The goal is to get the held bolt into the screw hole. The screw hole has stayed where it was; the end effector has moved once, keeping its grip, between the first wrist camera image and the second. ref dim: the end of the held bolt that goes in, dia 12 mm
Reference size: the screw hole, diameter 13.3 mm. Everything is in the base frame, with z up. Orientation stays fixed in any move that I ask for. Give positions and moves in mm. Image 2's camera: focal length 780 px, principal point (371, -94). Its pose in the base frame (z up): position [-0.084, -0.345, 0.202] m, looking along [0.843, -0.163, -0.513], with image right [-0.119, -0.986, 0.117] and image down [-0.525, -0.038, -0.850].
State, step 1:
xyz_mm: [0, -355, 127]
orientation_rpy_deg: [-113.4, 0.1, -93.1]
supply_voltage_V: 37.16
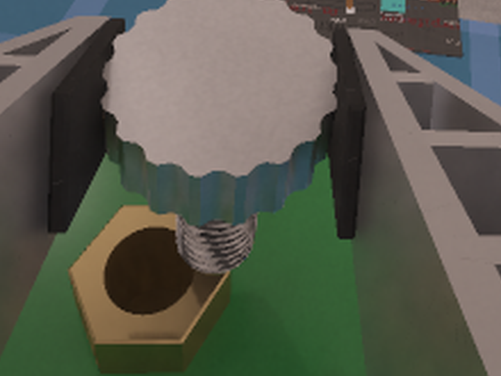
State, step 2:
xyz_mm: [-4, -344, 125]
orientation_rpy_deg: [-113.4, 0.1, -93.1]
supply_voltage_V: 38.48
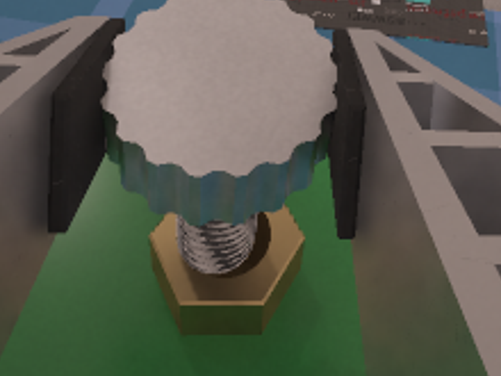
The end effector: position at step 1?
[0, -355, 127]

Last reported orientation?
[-113.4, 0.1, -93.1]

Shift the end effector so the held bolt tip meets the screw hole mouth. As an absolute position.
[-3, -346, 125]
